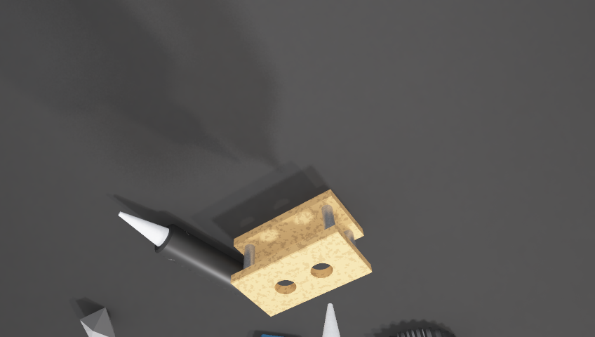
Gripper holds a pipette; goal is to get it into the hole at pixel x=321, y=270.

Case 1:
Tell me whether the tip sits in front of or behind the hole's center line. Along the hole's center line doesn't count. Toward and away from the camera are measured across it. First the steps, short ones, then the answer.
Tip at (330, 304), hole at (321, 270)
Gap along the axis ≈ 23.3 mm
Pushed straight in, it lands at (324, 257)
Its miss has a component of 13.2 px toward the viewer
Scale that way ≈ 1.58 px/mm
Offset = 13.2 / 1.58 = 8.4 mm
=> in front
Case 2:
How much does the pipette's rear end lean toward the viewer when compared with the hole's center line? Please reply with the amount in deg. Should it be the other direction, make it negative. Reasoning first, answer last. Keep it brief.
If it were straight, the pipette would be seen about 55° from end-on
It's seen about 53° from end-on
Its rear end leans 55 - 53 = 2° toward the viewer, so its tip points away from the viewer
=> 2
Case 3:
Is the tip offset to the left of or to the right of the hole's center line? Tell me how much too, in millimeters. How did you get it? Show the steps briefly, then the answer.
Tip at (330, 304), hole at (321, 270)
Gap along the axis ≈ 23.3 mm
Pushed straight in, it lands at (324, 257)
Its miss has a component of 4.0 px to the right
Scale that way ≈ 2.39 px/mm
Offset = 4.0 / 2.39 = 1.7 mm
=> right, 1.7 mm
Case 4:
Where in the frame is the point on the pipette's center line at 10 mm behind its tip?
(330, 328)
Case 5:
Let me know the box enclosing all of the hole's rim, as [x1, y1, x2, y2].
[310, 263, 332, 278]
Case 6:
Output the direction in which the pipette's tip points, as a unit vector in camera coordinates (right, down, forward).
[0.04, -0.60, 0.80]
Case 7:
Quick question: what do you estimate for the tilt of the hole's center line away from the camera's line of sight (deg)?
50°
